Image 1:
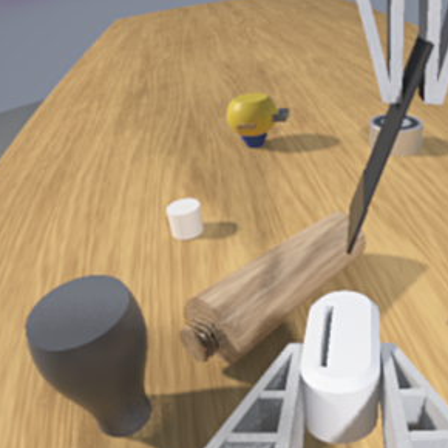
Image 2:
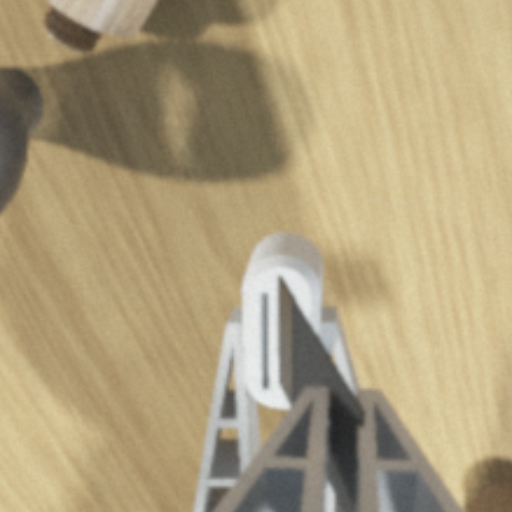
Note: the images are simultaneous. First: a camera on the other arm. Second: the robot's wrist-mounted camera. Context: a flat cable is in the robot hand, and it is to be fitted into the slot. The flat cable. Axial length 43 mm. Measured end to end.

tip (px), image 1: [349, 228]
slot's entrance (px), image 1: [326, 332]
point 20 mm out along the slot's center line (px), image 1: [323, 246]
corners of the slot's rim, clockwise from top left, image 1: [326, 303], [333, 303], [326, 366], [318, 366]
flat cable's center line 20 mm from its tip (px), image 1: [383, 144]
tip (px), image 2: [279, 330]
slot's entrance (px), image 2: [265, 343]
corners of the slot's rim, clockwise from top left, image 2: [260, 292], [268, 292], [269, 390], [261, 390]
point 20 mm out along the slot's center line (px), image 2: [254, 392]
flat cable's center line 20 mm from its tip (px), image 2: [311, 389]
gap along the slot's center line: 18.5 mm
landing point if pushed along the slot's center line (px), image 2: [287, 290]
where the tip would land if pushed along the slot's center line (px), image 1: [350, 302]

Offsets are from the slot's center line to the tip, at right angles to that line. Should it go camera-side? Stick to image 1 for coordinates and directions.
Yes.

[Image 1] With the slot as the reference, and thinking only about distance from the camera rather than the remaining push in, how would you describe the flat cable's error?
Further from the camera than the target

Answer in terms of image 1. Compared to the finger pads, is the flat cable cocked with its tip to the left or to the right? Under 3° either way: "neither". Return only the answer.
left

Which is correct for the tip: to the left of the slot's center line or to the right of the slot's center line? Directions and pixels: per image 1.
right

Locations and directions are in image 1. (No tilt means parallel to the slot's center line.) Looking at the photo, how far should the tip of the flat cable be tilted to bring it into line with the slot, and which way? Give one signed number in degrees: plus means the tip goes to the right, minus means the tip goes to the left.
19°

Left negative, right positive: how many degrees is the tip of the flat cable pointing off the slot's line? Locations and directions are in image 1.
-19°

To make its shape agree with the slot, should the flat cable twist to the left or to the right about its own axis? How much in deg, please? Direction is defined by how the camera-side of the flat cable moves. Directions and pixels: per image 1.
left, 1°

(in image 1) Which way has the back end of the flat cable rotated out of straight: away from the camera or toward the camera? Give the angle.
Toward the camera, 4°

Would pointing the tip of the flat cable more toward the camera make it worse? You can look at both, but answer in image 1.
No

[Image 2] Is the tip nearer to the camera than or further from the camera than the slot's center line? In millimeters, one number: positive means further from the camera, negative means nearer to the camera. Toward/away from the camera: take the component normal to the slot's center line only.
-12.9

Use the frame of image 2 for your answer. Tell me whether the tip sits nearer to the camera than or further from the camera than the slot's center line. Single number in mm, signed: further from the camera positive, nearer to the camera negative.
-12.9
